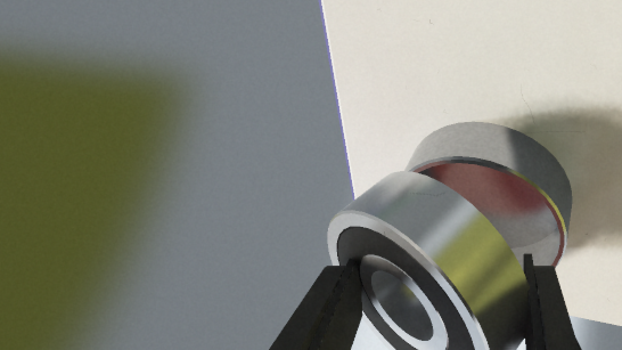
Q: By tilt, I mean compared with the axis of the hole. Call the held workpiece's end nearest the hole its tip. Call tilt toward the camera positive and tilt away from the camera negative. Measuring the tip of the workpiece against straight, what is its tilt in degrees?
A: +6°

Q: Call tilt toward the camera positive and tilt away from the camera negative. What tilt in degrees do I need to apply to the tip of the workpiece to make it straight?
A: -6°

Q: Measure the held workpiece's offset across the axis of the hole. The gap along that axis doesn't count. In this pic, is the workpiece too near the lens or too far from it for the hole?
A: Too near

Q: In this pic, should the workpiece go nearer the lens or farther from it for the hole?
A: Farther

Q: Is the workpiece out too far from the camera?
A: No

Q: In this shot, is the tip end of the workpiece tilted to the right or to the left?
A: It's tilted to the right.

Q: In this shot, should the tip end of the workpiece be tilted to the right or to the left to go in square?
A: It should be tilted to the left.
